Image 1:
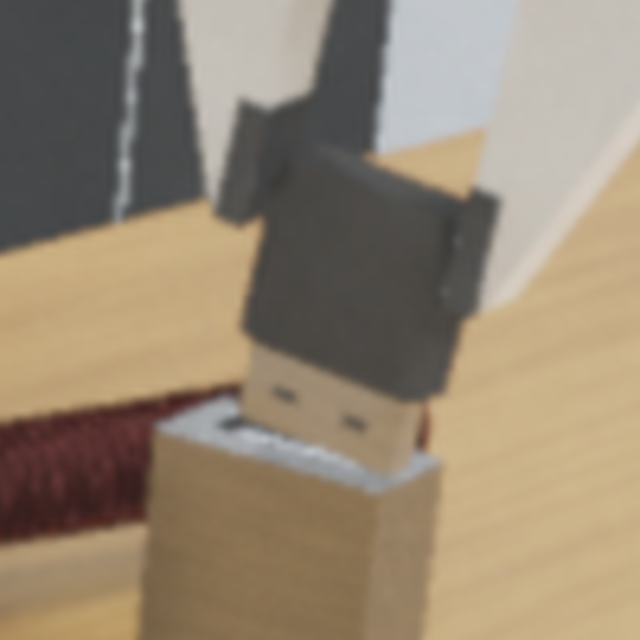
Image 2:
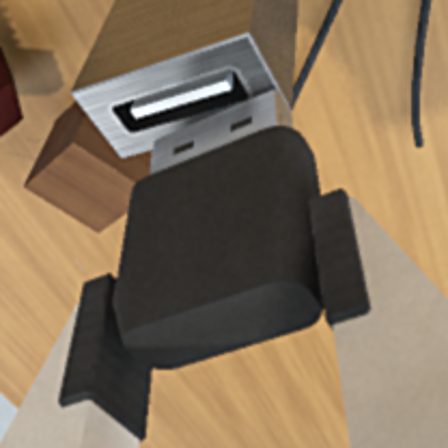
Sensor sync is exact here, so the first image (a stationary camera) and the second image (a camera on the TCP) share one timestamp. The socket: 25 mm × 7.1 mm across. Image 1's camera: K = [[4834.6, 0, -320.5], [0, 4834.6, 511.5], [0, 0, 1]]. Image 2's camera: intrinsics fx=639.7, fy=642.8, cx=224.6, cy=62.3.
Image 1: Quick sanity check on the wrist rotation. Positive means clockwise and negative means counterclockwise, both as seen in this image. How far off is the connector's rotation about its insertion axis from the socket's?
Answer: -2°
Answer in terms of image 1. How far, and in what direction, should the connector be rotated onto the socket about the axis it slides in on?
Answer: 2 degrees clockwise
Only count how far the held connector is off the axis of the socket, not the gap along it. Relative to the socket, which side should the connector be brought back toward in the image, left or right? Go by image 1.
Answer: Left
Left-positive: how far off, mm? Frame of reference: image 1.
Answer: -3 mm
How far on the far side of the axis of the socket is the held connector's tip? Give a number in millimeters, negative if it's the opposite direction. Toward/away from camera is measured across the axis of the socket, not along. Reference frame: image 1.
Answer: -8
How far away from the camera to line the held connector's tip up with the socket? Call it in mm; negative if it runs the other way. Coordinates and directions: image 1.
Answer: 8
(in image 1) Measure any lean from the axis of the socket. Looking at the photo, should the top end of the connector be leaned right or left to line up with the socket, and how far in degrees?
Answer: Left, 7°
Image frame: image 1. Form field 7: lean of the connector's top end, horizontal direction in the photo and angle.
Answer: Right, 7°
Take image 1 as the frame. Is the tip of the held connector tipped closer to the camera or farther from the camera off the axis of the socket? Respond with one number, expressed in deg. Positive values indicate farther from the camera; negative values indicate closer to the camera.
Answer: 4
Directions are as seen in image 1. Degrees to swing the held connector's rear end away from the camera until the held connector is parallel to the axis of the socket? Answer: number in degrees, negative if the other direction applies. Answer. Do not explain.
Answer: 4
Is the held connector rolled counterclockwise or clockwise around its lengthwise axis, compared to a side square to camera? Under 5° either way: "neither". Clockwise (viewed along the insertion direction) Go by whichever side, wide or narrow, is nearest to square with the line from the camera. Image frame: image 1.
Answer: Clockwise
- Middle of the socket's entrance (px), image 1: [299, 442]
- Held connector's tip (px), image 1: [322, 440]
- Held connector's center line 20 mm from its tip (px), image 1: [354, 306]
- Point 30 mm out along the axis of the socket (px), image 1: [322, 232]
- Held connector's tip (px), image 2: [221, 127]
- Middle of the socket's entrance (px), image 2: [178, 102]
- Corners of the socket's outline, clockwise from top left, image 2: [109, 107], [233, 67], [251, 98], [129, 134]
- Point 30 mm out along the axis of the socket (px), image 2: [139, 245]
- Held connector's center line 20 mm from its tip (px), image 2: [221, 215]
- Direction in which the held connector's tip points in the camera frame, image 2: [0.00, -0.56, 0.83]
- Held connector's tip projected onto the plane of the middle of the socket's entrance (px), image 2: [223, 115]
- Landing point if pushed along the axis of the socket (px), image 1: [319, 462]
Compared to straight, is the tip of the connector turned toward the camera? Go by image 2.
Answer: No
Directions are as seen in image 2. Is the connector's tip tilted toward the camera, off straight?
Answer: No.
